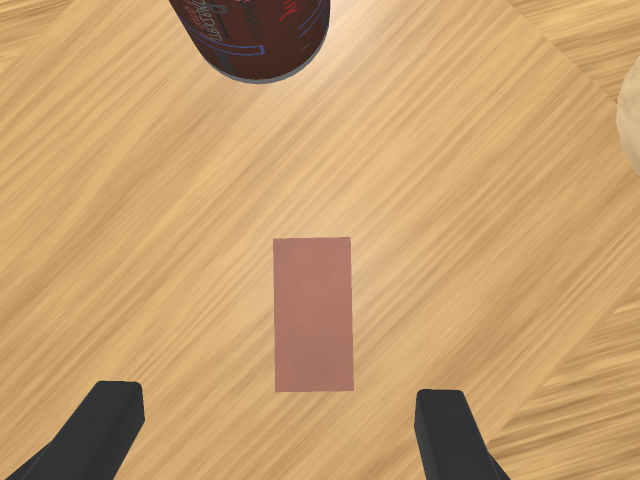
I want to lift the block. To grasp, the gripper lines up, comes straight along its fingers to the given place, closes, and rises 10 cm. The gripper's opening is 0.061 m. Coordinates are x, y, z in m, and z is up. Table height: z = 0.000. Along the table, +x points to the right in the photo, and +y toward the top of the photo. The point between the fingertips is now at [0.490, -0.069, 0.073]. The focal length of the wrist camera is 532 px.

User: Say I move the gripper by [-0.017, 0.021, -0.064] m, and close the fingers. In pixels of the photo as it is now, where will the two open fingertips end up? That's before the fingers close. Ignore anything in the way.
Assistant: [160, 294] and [335, 298]

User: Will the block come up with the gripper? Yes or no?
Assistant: No

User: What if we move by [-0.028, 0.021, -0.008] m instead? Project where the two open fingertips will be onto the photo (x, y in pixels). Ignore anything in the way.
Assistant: [42, 307] and [291, 313]
